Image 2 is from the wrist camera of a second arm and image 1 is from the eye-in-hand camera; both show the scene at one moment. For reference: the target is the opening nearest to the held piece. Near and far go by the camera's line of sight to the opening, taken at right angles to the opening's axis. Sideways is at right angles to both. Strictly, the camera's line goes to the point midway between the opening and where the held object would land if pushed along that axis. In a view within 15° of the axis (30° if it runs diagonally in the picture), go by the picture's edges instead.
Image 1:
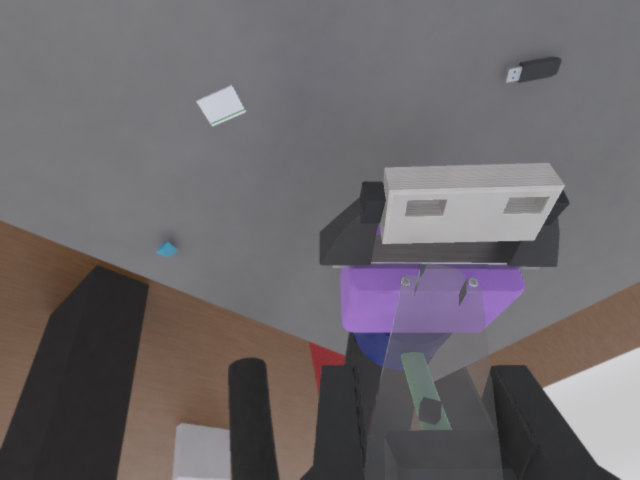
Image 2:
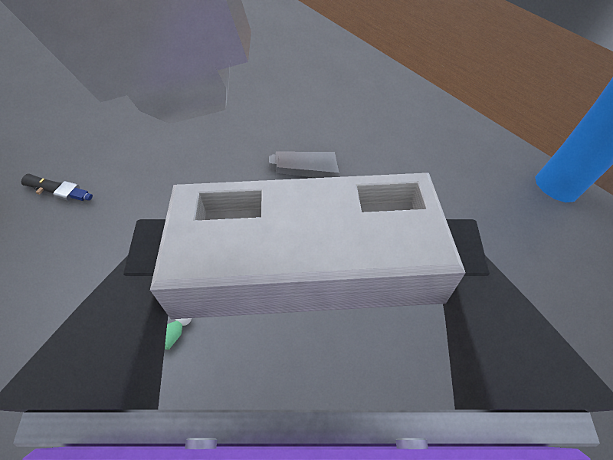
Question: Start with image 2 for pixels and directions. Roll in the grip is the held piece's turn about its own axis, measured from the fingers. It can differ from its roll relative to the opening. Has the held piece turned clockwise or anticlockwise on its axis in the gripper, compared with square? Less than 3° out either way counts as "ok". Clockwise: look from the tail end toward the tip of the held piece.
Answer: ok
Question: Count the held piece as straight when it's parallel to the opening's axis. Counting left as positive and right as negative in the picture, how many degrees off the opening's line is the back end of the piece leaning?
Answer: 14.8°
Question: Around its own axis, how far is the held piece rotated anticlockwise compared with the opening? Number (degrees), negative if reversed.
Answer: -2.0
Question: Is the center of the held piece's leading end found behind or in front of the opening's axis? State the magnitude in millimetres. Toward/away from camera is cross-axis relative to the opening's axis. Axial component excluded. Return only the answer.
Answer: 2.9 mm in front
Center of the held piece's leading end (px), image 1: [440, 270]
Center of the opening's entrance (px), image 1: [425, 208]
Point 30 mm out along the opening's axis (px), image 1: [442, 267]
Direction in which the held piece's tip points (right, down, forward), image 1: [0.25, -0.75, 0.62]
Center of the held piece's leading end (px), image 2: [199, 106]
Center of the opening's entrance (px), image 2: [229, 204]
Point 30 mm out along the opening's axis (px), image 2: [199, 91]
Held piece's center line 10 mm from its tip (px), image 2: [167, 53]
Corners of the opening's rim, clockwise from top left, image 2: [199, 192], [261, 189], [260, 216], [194, 219]
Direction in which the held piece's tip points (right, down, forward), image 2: [0.26, 0.54, 0.80]
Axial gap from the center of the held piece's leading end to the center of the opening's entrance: 29.0 mm
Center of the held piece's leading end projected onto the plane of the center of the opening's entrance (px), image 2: [228, 213]
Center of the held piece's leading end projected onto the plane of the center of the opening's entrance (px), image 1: [424, 214]
